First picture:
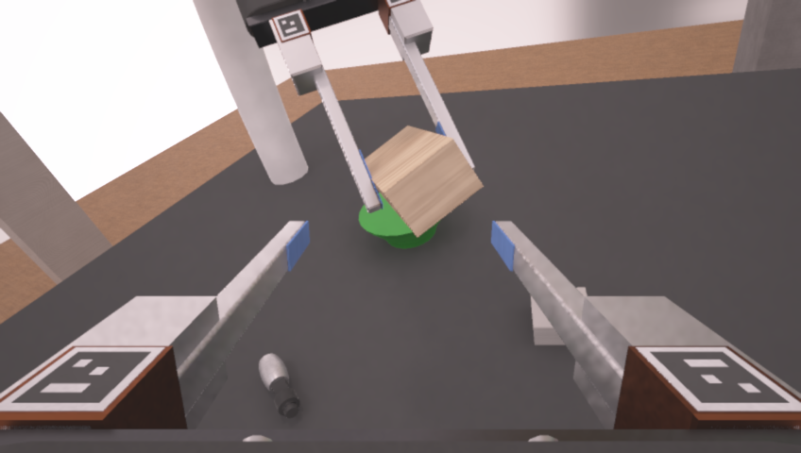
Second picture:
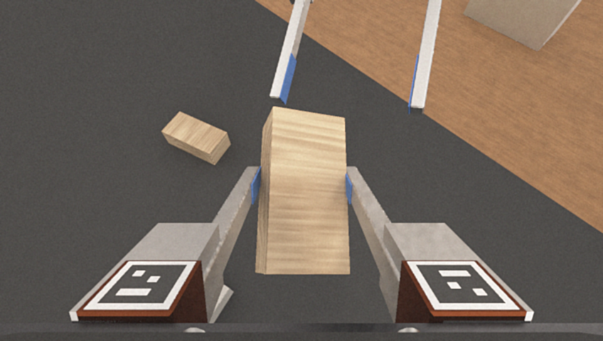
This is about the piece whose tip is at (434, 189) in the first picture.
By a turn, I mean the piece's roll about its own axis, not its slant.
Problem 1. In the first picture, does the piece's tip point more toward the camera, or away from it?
toward
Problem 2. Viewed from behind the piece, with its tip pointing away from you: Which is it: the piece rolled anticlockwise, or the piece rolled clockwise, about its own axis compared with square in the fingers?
clockwise
